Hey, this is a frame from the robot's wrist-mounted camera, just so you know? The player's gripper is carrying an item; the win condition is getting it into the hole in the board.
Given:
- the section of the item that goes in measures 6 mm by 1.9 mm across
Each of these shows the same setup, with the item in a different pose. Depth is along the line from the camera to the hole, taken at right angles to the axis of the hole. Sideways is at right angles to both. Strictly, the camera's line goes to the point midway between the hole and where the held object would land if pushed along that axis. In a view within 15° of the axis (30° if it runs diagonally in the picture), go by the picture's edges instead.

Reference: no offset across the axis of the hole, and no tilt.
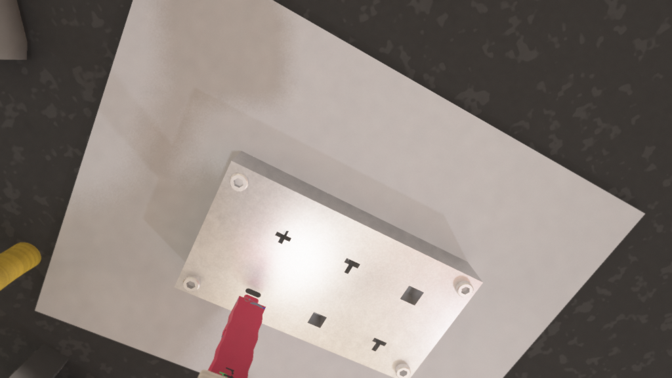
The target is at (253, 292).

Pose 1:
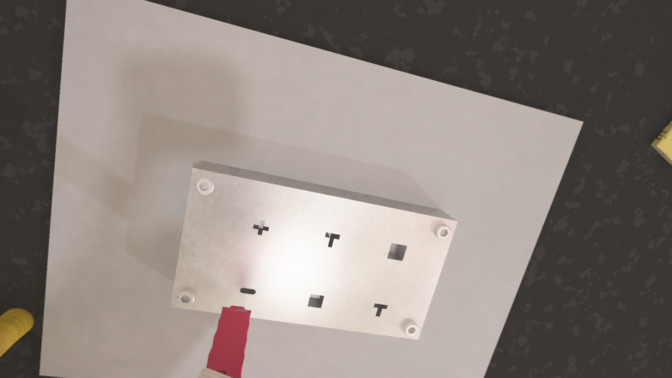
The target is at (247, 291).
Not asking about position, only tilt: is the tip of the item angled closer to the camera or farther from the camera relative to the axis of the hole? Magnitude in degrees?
0°
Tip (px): (237, 308)
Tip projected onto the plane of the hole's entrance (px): (239, 299)
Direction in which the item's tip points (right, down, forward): [-0.13, -0.24, 0.96]
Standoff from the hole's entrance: 0.0064 m

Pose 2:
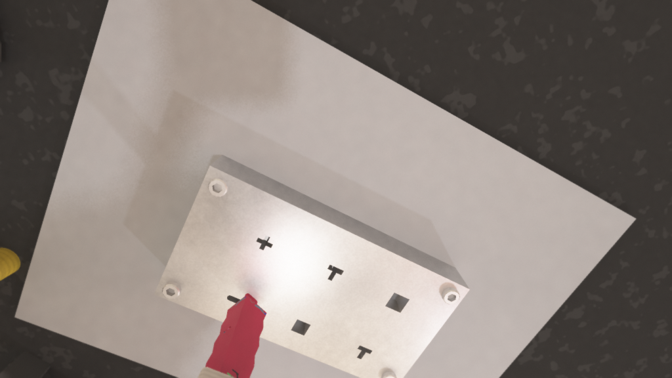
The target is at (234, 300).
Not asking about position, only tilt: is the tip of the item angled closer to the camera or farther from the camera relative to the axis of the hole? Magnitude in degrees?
0°
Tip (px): (251, 298)
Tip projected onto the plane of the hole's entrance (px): (251, 298)
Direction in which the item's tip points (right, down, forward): [-0.01, -0.32, 0.95]
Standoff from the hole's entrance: 0.0002 m

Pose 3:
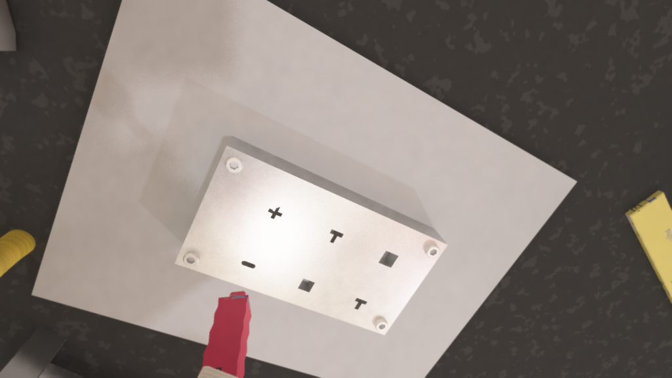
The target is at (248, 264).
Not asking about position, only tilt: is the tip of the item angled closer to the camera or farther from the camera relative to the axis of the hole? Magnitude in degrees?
0°
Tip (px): (237, 293)
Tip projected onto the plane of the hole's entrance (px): (243, 263)
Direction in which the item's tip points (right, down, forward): [-0.12, -0.37, 0.92]
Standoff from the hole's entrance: 0.0206 m

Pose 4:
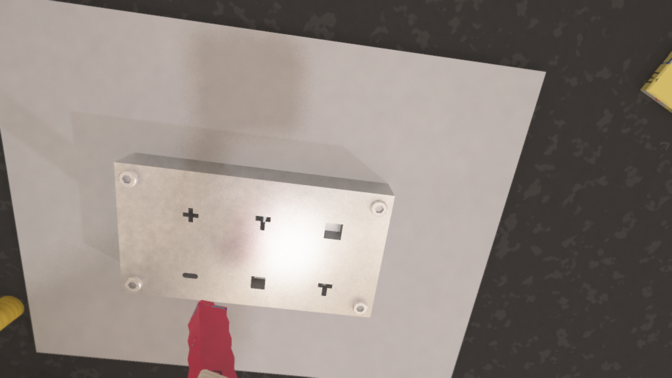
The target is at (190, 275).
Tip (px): (206, 303)
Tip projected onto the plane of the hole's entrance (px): (218, 279)
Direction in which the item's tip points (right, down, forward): [-0.35, -0.32, 0.88]
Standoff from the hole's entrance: 0.0160 m

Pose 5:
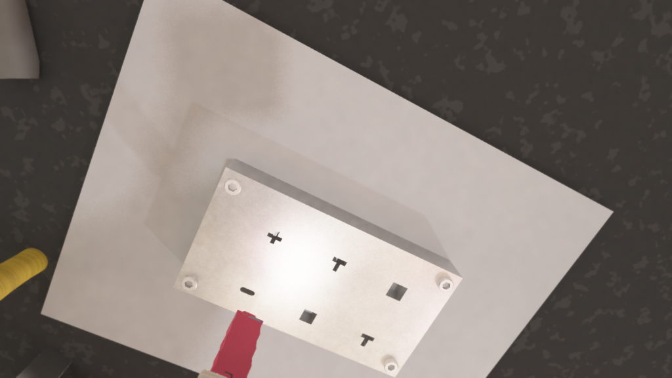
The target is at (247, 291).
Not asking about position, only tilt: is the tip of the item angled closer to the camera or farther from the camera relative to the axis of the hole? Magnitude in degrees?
6° farther
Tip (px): (249, 315)
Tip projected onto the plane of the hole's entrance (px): (254, 297)
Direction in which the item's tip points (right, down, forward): [-0.03, -0.18, 0.98]
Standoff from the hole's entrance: 0.0119 m

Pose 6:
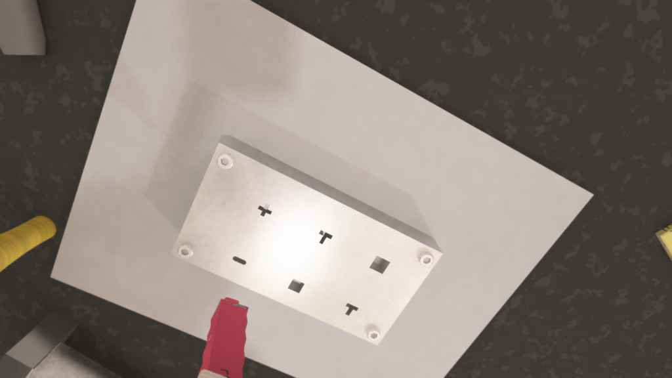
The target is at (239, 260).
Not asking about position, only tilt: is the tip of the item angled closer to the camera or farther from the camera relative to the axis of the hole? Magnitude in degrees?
5° farther
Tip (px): (231, 300)
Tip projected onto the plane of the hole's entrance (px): (246, 265)
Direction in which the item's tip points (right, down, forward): [-0.17, -0.31, 0.94]
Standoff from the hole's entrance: 0.0251 m

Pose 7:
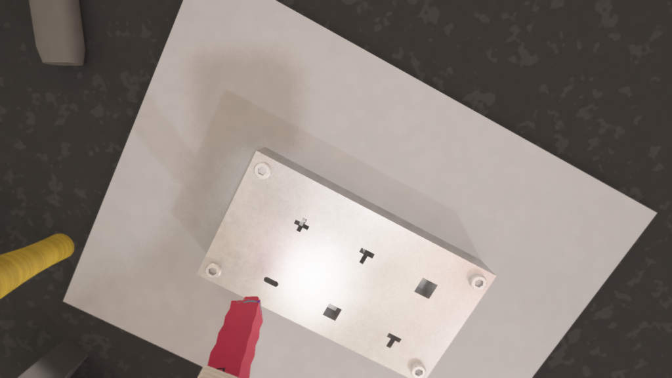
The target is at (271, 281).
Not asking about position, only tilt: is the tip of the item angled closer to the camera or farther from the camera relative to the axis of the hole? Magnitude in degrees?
5° closer
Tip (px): (251, 298)
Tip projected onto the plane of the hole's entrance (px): (257, 286)
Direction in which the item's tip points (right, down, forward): [-0.01, -0.32, 0.95]
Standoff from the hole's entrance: 0.0093 m
